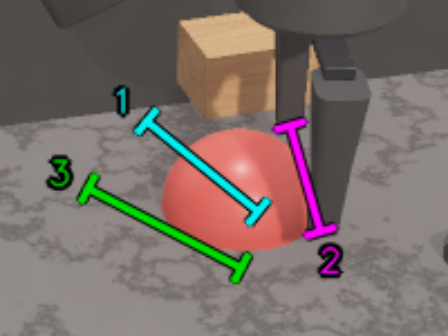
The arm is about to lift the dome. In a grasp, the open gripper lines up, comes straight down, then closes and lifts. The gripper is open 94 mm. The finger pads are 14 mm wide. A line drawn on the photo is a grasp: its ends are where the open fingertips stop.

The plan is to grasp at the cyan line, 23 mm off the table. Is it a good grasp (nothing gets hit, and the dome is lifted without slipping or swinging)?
No
